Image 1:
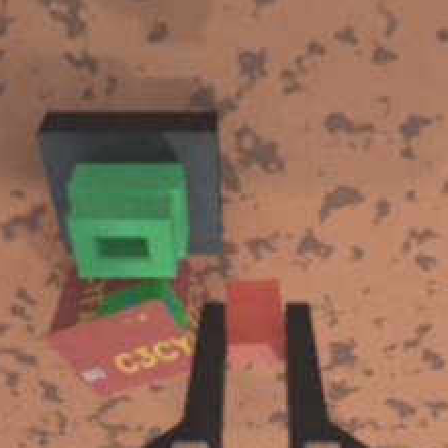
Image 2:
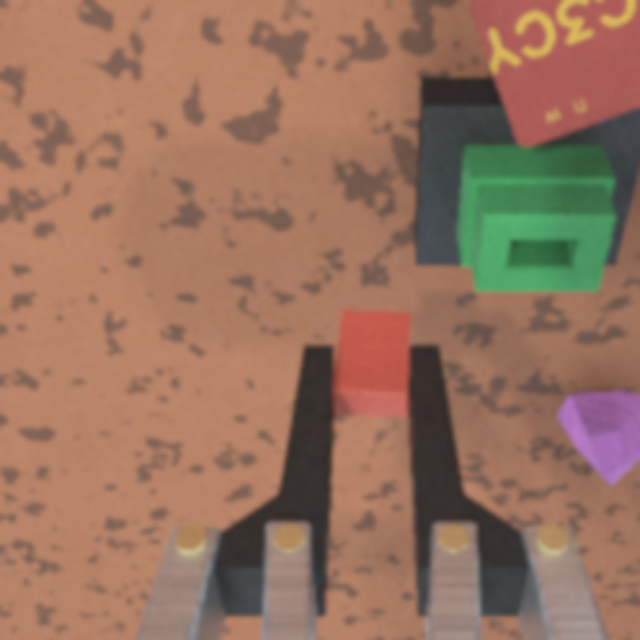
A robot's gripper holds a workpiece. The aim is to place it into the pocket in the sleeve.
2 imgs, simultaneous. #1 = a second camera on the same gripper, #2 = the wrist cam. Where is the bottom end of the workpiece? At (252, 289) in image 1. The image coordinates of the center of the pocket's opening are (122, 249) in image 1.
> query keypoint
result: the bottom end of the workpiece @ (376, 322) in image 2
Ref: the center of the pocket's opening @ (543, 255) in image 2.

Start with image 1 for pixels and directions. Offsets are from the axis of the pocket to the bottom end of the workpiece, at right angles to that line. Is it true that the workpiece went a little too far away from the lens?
No
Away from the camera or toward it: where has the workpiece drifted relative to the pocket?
Toward it
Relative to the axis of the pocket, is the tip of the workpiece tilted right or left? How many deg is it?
3° left
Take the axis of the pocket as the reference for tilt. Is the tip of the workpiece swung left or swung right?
It's swung left.
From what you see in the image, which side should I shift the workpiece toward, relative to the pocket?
The left
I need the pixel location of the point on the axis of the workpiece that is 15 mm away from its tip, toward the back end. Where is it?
(254, 328)
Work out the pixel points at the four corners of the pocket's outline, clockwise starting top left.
(94, 239), (146, 239), (149, 259), (99, 259)
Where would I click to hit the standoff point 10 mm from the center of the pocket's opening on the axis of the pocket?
(117, 271)
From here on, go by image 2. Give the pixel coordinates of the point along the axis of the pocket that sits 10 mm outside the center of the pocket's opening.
(550, 283)
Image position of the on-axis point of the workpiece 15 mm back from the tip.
(372, 372)
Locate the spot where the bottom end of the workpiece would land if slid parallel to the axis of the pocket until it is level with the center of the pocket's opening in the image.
(375, 264)
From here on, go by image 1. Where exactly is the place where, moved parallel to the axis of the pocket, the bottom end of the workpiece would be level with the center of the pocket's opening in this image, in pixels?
(252, 243)
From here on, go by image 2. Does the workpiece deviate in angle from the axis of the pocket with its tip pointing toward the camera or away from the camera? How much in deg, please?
1° away
